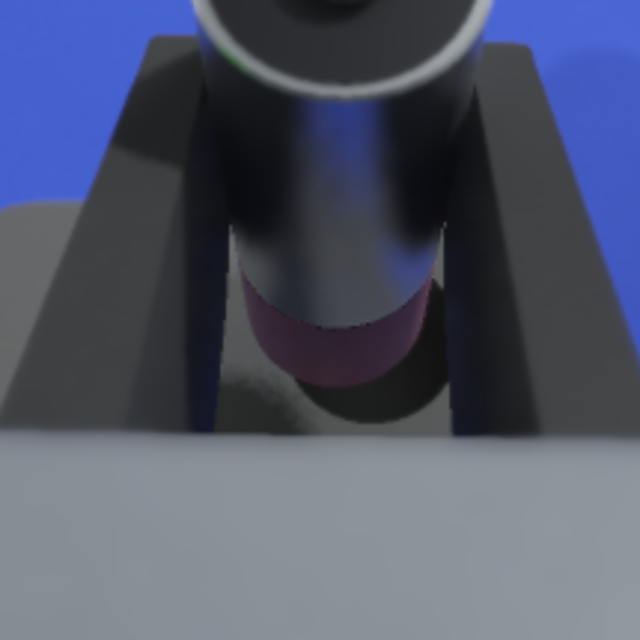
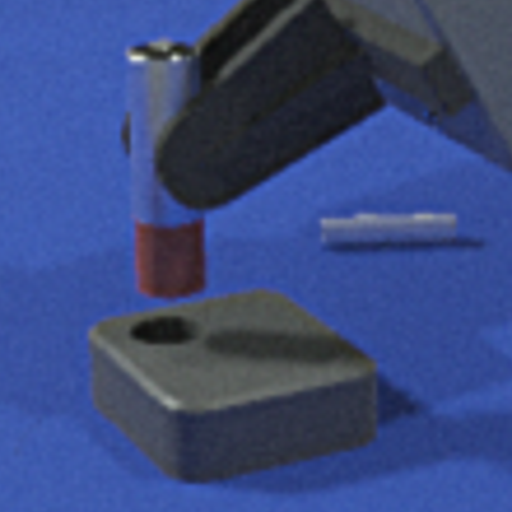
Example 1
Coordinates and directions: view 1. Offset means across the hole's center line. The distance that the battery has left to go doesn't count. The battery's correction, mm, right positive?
3.2 mm

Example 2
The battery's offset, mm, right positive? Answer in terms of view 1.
-3.2 mm
